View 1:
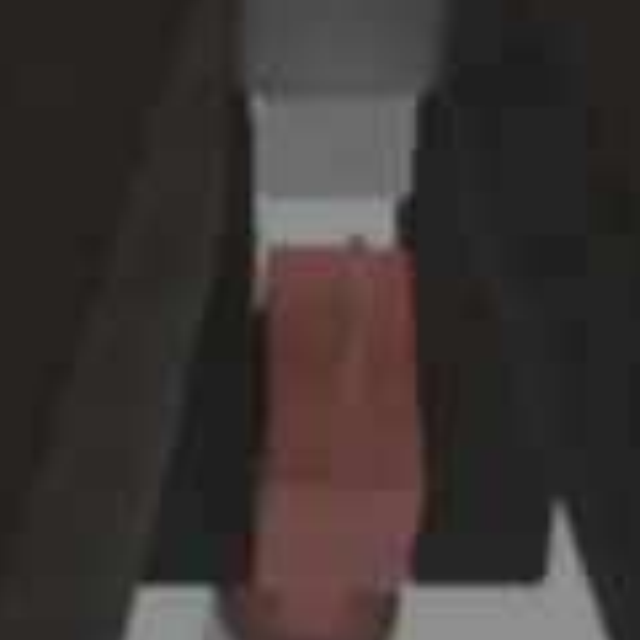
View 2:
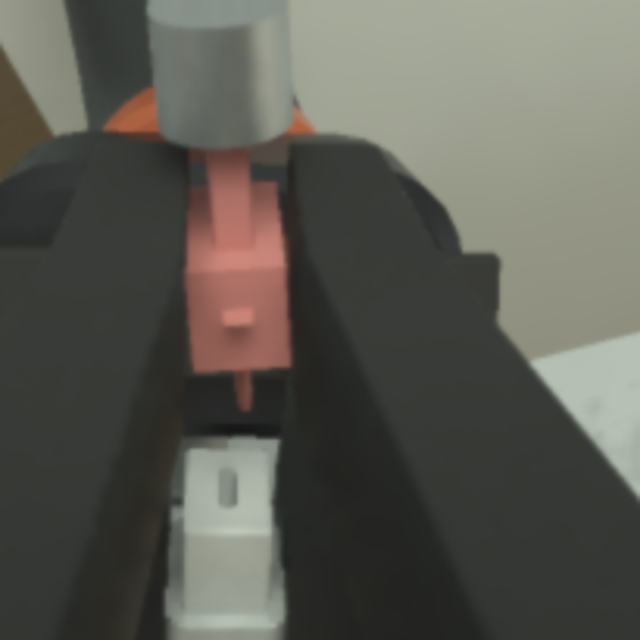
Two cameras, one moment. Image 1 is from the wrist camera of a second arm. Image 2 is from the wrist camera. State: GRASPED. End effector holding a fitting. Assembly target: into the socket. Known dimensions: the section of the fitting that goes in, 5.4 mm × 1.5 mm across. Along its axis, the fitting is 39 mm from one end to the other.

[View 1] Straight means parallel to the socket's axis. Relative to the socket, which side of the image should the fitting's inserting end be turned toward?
Left
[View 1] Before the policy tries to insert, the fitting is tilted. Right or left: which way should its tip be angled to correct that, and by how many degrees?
Left, 5 degrees
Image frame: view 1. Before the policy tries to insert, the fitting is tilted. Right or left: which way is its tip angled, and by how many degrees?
Right, 5 degrees
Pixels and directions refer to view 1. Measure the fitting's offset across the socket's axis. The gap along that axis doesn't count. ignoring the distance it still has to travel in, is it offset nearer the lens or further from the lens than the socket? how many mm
nearer the lens, 4.3 mm
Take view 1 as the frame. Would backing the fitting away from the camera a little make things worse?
No
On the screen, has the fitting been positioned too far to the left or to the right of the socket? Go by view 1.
It has been positioned too far to the right.
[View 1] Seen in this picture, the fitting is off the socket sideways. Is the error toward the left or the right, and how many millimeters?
Toward the right, 1.8 mm
